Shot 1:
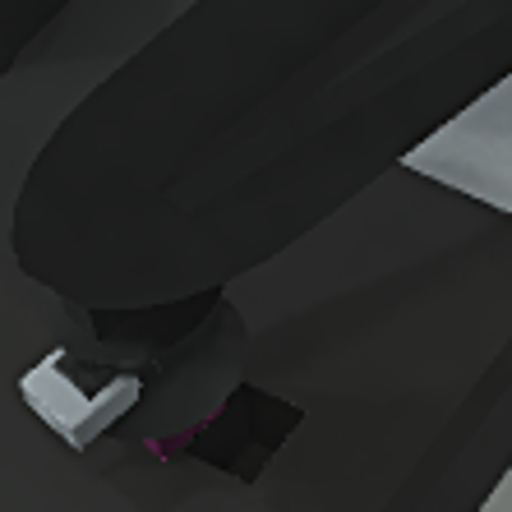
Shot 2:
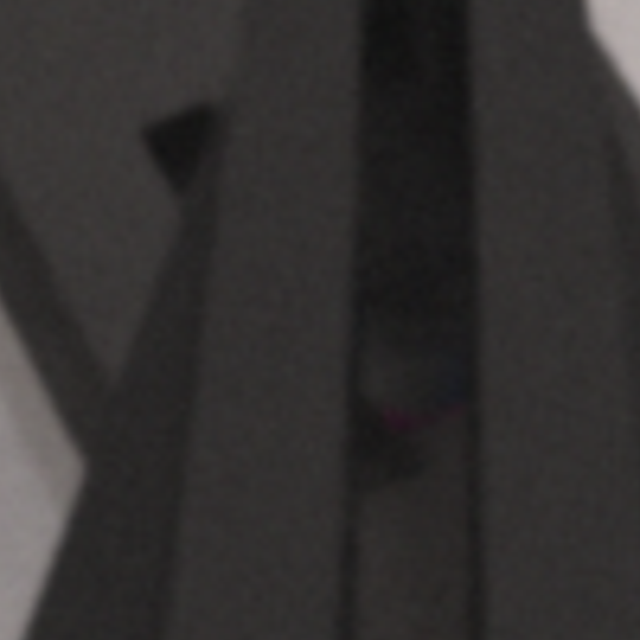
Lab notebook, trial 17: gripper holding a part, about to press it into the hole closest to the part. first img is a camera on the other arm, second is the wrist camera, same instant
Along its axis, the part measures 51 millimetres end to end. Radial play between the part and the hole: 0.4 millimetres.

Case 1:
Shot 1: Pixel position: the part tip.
(175, 414)
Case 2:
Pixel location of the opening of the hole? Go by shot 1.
(246, 431)
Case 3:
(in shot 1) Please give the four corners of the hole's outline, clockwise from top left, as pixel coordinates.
(242, 380), (306, 411), (250, 483), (186, 451)
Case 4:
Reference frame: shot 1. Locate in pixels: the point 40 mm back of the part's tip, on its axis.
(61, 42)
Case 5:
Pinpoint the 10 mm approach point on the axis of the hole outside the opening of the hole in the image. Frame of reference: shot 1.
(231, 334)
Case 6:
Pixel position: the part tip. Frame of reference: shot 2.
(413, 381)
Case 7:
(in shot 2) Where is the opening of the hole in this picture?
(356, 440)
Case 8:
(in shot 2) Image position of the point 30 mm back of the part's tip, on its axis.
(415, 69)
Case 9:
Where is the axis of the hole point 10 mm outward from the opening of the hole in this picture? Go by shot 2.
(373, 362)
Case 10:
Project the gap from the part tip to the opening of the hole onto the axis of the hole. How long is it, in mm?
1 mm
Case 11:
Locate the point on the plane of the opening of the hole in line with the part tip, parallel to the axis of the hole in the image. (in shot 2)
(412, 385)
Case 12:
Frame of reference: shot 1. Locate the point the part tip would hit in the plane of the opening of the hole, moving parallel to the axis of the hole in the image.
(176, 419)
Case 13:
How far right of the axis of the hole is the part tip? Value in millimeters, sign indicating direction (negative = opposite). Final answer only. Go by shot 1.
-4
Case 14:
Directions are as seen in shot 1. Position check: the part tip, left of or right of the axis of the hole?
Left
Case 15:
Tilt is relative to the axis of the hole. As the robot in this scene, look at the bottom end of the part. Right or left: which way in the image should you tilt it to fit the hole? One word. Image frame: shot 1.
left
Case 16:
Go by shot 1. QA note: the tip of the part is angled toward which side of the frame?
Right
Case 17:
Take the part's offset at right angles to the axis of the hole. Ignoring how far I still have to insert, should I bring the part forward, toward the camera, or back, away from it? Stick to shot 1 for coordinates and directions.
I should bring it forward.
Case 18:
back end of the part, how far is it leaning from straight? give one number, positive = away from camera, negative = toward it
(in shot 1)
-7°
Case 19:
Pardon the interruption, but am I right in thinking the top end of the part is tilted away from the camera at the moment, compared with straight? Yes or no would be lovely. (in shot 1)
No
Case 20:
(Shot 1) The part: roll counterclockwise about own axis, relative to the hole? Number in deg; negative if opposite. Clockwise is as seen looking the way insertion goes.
-15
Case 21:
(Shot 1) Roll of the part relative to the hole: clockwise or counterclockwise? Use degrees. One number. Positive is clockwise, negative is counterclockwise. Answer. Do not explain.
+15
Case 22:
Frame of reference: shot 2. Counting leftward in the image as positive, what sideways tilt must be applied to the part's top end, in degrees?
-6°
